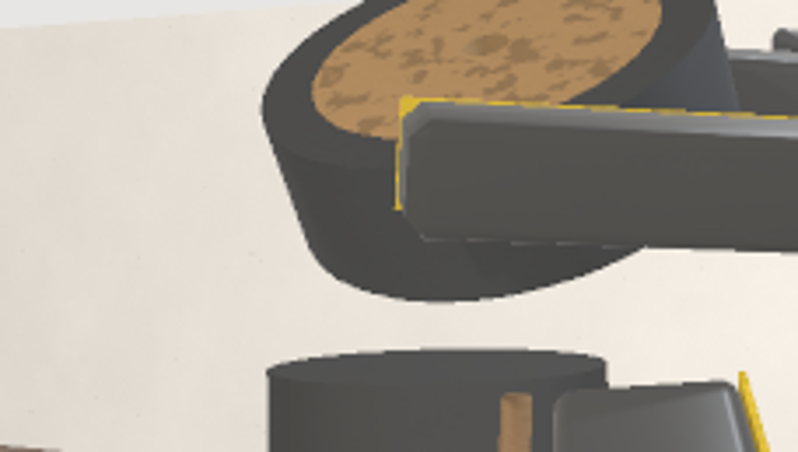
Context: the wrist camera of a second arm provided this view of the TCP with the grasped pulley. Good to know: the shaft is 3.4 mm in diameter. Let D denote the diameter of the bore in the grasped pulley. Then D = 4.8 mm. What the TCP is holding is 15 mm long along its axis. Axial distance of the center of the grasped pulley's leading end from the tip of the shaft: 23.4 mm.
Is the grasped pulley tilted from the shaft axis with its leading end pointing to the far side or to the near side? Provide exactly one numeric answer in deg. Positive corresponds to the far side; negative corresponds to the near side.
+25.5
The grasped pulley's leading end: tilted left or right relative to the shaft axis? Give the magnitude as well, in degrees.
right, 16.5 degrees
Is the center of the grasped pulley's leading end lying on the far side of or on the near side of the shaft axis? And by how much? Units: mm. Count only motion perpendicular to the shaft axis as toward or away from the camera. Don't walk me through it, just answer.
near side, 3.5 mm
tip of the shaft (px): (517, 394)
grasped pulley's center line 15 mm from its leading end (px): (486, 48)
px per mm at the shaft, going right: 9.4
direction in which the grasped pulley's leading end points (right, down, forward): [0.23, 0.84, 0.49]
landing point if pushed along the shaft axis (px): (514, 400)
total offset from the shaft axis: 3.5 mm
